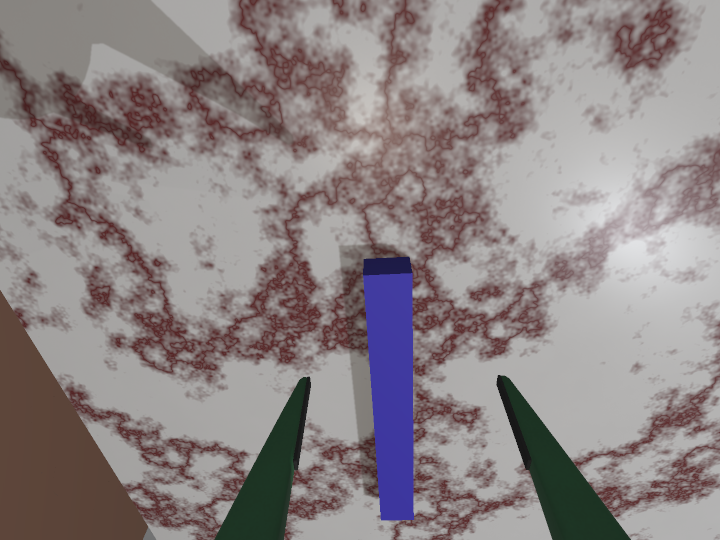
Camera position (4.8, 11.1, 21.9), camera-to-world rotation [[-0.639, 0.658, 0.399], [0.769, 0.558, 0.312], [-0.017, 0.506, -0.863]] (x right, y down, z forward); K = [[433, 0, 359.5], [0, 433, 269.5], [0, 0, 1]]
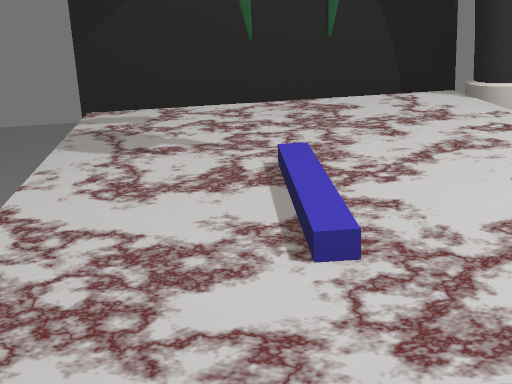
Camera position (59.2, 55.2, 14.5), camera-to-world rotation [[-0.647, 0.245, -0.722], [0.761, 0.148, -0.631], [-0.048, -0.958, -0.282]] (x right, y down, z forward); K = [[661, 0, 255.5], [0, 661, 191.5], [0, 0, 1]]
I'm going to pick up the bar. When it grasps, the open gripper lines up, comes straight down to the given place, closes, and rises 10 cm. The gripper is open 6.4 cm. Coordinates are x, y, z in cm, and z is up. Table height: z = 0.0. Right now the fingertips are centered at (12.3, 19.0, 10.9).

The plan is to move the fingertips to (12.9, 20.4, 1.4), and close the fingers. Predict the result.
It's held firmly, and lifts cleanly.

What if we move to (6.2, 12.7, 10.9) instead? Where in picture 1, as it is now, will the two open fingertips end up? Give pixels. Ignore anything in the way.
(247, 120) and (510, 114)

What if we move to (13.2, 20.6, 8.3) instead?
(334, 365) and (488, 364)
